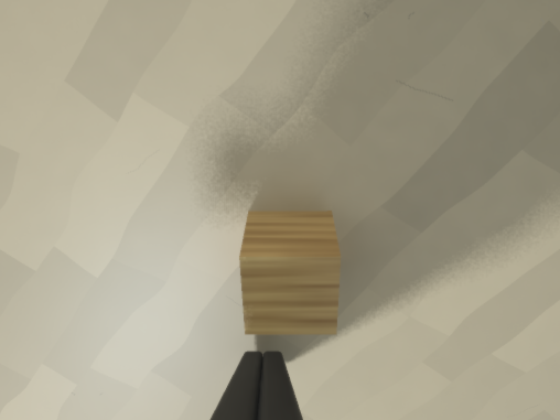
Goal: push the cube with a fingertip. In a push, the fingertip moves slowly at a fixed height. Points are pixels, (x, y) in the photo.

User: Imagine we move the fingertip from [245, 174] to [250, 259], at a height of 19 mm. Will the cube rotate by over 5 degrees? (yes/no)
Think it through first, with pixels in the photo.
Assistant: In the photo, it goes mostly down.
The center of mass is at [290, 269]. Projected to the push's height, it's at [290, 281].
The push's line passes left of the center of mass.
Pushing down, left of the center of mass, turns it counterclockwise.
Answer: yes
